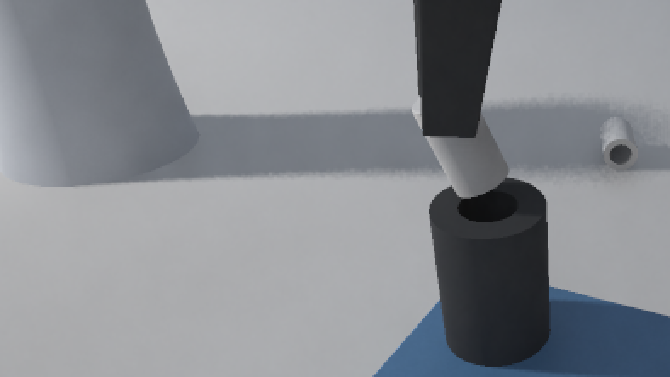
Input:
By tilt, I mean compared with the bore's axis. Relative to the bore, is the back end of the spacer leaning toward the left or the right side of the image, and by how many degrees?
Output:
Toward the left side, 21 degrees
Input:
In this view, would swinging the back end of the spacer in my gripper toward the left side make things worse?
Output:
Yes
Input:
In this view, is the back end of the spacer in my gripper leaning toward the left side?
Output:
Yes
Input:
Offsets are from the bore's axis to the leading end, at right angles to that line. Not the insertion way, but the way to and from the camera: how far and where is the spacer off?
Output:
4.5 mm too far from the camera
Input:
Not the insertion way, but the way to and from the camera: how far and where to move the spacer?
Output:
4.5 mm closer to the camera
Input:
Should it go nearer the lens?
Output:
Yes
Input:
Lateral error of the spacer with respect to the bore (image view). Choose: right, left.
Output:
Left
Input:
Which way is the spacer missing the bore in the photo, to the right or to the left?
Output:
It's missing it to the left.
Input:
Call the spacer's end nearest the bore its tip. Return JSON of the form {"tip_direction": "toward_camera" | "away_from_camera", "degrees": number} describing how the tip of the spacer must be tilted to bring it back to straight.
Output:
{"tip_direction": "away_from_camera", "degrees": 5}
